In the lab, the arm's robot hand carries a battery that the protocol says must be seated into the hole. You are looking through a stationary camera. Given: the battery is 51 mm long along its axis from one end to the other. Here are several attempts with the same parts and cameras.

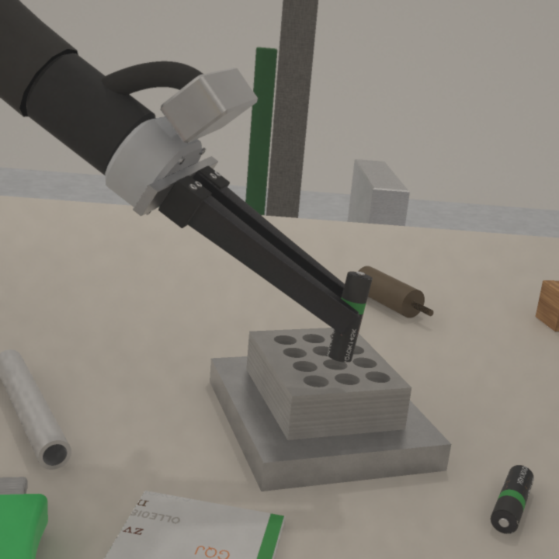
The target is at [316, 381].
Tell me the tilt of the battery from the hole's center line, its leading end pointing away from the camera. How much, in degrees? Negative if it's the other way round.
-6
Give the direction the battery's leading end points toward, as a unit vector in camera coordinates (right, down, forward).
[-0.21, 0.95, 0.23]
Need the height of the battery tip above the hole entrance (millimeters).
18

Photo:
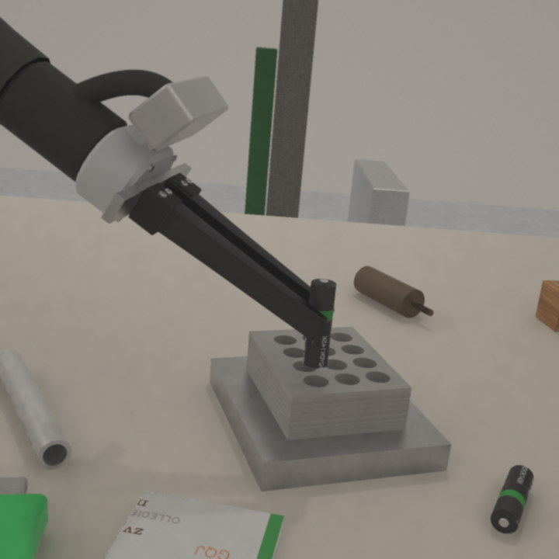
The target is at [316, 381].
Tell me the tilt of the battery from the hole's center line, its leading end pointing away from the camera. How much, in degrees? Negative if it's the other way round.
0
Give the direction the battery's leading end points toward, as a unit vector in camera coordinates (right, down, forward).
[-0.08, 0.94, 0.33]
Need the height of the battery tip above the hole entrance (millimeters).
11

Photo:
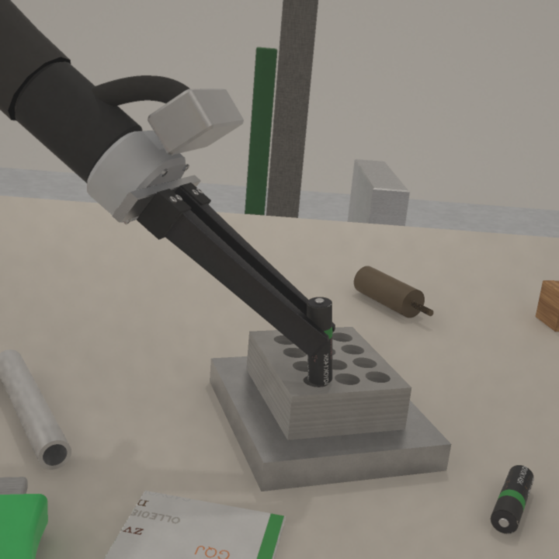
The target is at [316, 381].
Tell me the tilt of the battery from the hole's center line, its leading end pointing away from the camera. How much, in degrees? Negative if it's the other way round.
6
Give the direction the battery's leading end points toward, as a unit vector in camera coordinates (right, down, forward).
[0.03, 0.91, 0.42]
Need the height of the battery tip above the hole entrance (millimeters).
2

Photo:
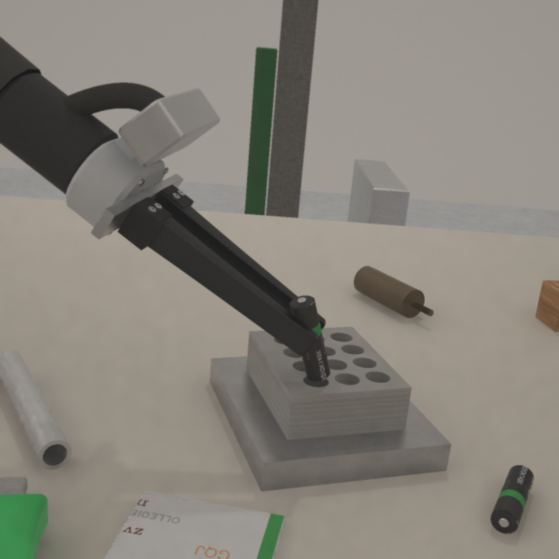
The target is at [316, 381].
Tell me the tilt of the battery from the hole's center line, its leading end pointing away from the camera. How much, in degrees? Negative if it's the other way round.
10
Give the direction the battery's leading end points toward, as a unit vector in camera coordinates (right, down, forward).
[0.20, 0.87, 0.45]
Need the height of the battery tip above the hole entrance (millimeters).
4

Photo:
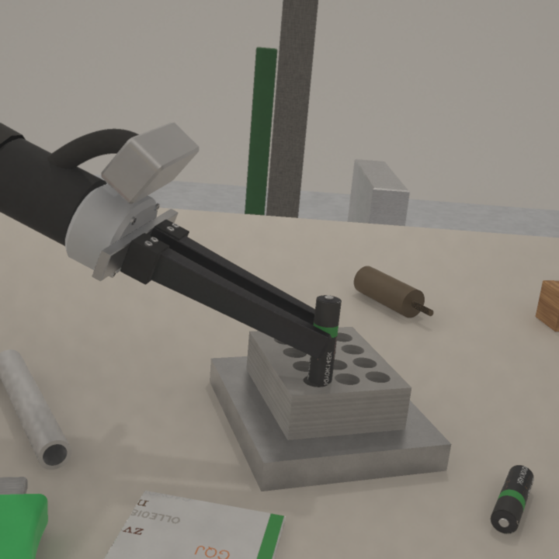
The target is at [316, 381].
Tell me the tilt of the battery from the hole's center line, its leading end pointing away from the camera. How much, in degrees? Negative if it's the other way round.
-2
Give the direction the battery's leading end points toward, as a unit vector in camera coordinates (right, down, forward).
[-0.09, 0.95, 0.30]
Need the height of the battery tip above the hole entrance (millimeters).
1

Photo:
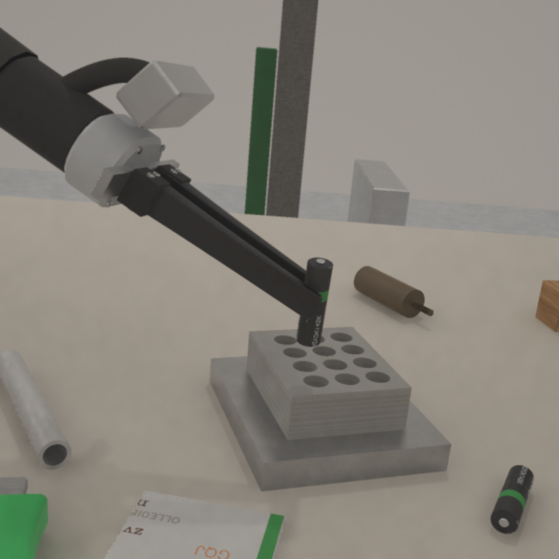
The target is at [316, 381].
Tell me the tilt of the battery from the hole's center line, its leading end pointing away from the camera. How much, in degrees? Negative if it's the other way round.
7
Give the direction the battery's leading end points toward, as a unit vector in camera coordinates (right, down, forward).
[-0.12, 0.89, 0.44]
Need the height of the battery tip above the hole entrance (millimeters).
25

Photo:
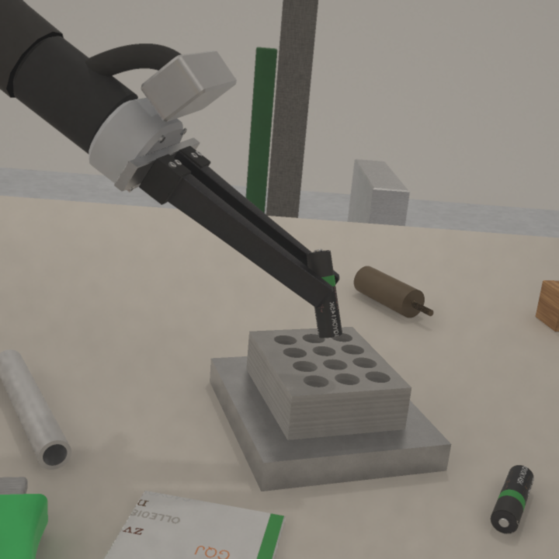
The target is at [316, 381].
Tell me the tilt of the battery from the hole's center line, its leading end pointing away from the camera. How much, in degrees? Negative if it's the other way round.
-14
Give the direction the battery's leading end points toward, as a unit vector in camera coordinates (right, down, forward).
[0.15, 0.99, 0.07]
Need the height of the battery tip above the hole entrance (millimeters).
25
